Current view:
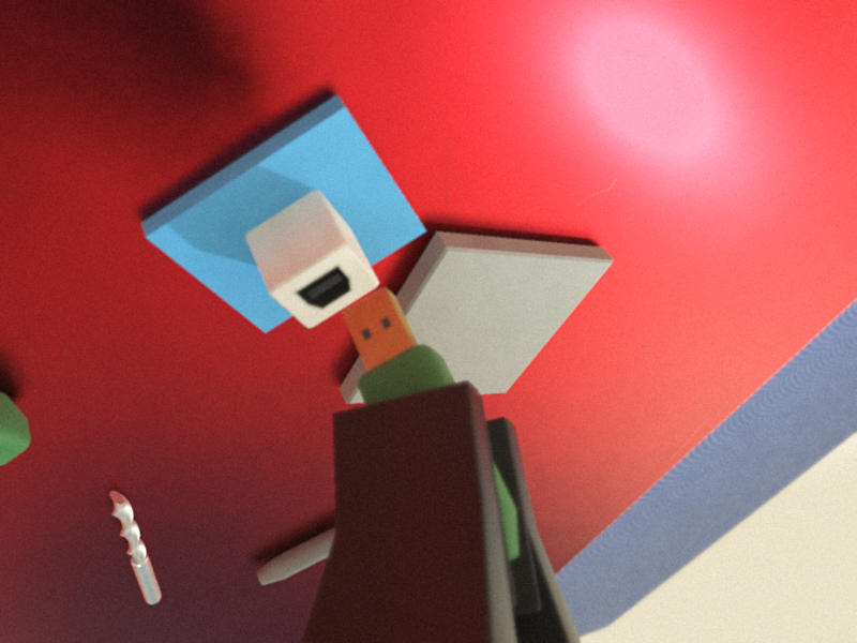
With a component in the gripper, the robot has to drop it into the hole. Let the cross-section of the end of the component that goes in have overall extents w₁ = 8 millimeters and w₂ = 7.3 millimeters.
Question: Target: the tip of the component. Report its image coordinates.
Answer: (371, 306)
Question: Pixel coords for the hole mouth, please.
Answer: (326, 289)
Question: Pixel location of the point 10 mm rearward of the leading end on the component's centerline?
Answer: (395, 358)
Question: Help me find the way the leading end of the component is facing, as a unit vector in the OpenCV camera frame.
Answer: [-0.39, -0.82, 0.42]
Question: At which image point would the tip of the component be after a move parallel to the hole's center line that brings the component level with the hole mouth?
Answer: (347, 258)
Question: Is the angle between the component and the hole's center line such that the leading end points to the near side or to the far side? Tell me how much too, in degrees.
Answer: near side, 8°
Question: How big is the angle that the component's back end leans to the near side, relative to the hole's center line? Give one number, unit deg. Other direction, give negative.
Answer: -8
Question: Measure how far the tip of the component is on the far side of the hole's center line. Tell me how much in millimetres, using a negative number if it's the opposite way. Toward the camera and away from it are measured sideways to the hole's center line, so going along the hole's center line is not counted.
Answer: -5.0
